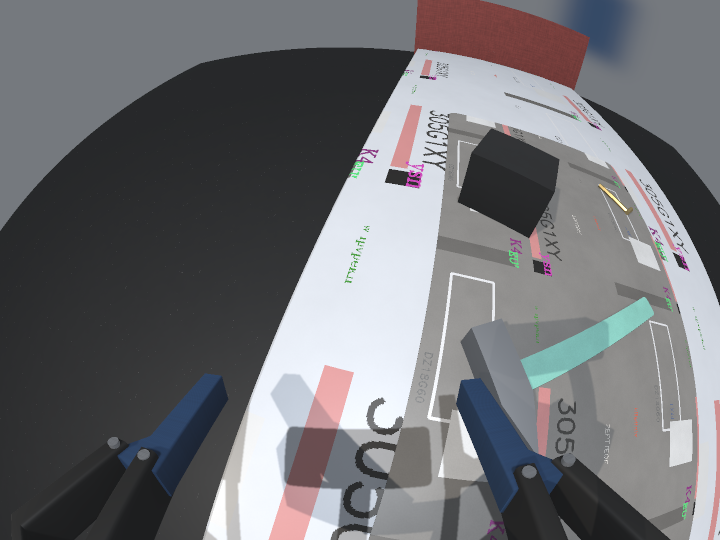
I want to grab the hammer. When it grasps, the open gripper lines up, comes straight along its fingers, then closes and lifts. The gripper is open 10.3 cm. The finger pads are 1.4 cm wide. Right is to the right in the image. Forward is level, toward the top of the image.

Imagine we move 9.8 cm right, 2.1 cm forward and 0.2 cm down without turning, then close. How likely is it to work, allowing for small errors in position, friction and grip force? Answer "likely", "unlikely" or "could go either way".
unlikely

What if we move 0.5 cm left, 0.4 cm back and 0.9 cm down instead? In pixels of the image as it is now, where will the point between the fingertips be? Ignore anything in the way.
(327, 409)

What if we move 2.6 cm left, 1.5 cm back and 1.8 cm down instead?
(286, 430)

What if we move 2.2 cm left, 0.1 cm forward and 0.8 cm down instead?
(292, 395)

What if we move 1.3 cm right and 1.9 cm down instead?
(369, 404)

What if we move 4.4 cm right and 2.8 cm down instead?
(428, 404)

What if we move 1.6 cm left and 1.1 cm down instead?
(305, 400)

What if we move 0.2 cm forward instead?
(338, 392)
